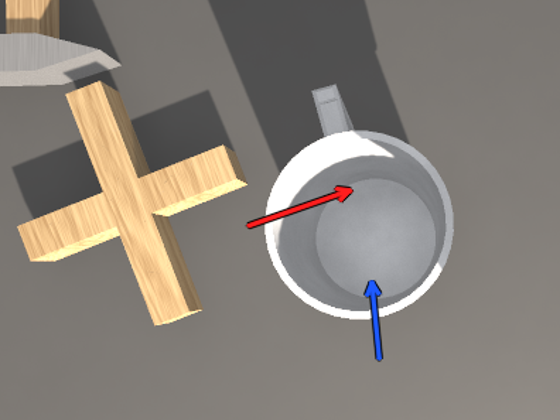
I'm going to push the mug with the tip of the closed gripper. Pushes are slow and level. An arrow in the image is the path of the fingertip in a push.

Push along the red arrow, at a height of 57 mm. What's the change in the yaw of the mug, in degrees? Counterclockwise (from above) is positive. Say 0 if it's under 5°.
-35
